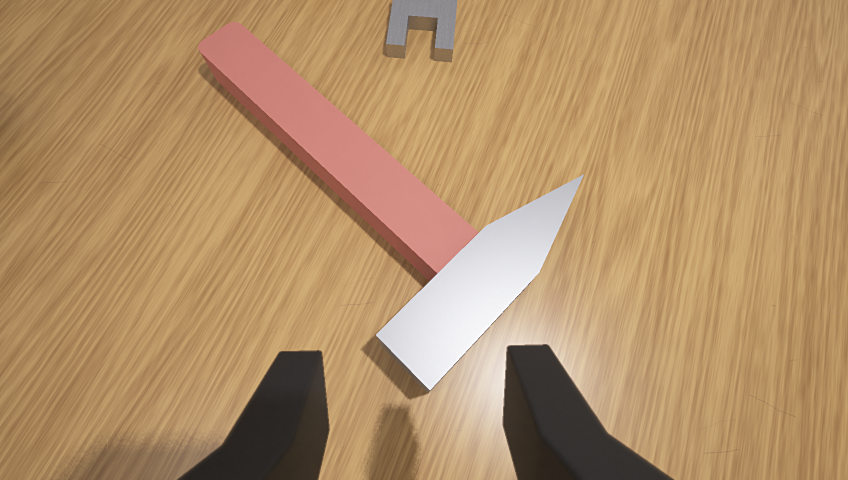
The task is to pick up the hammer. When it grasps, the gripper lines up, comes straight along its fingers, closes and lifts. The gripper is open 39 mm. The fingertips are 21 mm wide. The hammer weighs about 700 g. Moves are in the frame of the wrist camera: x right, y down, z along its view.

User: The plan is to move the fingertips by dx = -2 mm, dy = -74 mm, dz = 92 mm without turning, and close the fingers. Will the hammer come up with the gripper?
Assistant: No.
